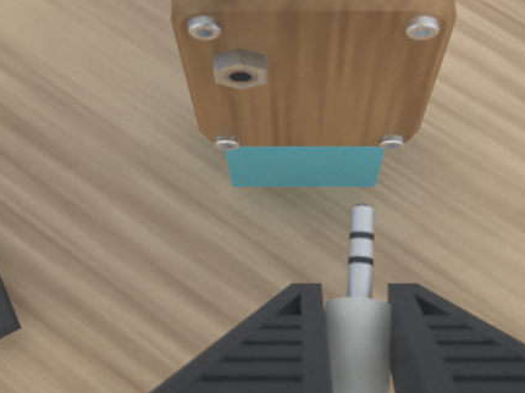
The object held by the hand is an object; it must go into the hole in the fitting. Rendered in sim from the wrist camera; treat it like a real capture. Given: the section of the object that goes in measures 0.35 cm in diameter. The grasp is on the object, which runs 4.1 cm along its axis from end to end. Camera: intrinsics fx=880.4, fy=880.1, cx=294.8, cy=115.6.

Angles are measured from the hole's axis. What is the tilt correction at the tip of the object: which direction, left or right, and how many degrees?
Left, 4°

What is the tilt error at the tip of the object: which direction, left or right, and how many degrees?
Right, 4°

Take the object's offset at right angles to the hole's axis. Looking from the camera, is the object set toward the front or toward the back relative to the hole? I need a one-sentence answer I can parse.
It is set toward the front.

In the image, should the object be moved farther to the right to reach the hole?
No
